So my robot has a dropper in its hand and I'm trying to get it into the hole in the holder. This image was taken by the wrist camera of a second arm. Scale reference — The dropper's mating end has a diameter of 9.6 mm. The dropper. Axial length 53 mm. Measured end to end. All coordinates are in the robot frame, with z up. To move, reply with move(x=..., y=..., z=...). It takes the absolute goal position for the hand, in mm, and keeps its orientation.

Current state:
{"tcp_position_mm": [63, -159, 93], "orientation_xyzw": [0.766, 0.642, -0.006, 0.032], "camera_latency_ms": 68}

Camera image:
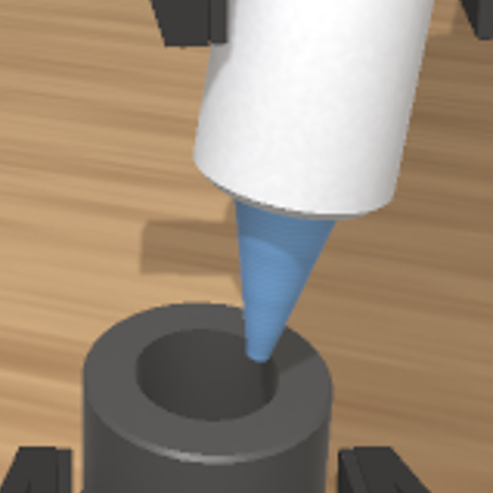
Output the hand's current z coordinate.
93 mm
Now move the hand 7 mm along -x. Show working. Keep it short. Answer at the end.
Now at [63, -159, 93]
Move by [-7, 0, 0]
x: 63 - 7 = 56
y: -159 + 0 = -159
z: 93 + 0 = 93
=> move(x=56, y=-159, z=93)
